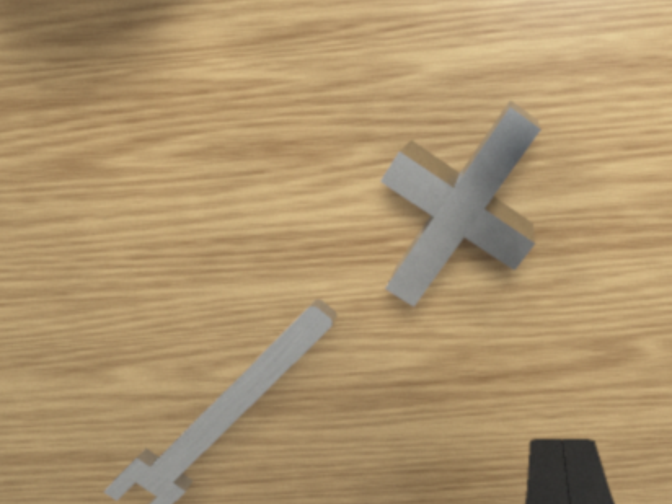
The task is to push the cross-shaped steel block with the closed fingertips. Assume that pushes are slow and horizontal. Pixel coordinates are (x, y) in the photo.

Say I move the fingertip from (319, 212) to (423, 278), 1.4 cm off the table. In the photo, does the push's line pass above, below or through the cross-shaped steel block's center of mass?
Below it

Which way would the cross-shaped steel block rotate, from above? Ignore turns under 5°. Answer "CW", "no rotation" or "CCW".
CCW
